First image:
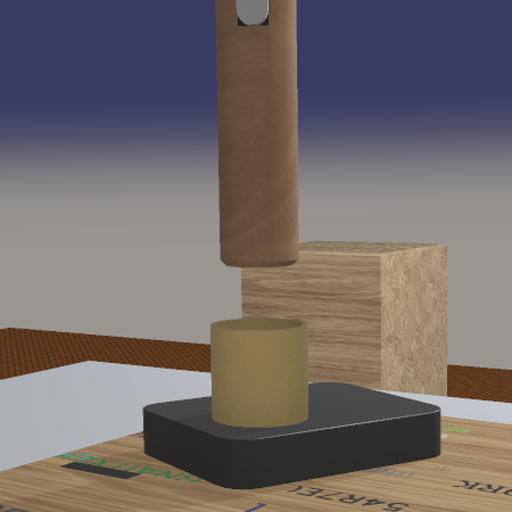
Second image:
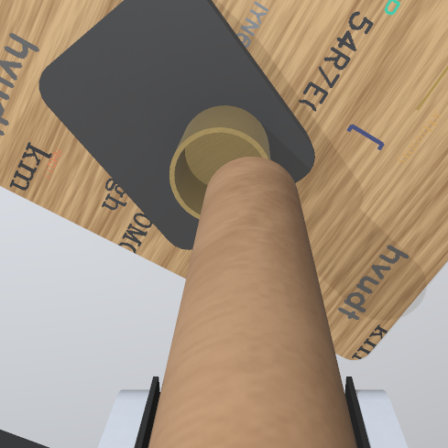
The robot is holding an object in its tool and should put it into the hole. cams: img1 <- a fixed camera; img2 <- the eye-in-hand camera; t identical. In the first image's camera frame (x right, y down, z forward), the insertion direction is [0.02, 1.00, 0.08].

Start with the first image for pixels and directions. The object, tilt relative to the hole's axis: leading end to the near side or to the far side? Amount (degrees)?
0°
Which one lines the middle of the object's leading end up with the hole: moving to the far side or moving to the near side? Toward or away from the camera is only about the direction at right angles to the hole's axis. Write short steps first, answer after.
The first image: leading end at (259, 264), hole at (258, 324)
The second image: leading end at (251, 198), hole at (220, 177)
Let g be the gap along the axis, d the offset away from the first image's camera, and s the offset to the right in the first image
s ≈ 0.6 mm
In the first image it looks 20.9 mm out along the axis: 0.99 g + 0.13 d = 20.9
In the second image it looks 10.2 mm across the axis (right is positive): -0.97 d - 0.25 s = 10.2
Solving: g = 22.5 mm, d = -10.7 mm
Answer: Far side
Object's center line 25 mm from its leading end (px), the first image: (258, 193)
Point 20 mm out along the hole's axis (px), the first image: (258, 269)
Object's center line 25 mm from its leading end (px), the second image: (251, 236)
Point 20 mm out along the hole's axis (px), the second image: (217, 200)
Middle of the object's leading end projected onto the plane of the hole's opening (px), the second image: (251, 173)
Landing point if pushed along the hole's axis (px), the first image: (260, 327)
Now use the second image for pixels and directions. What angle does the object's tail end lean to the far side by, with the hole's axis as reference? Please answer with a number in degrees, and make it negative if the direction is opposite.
0
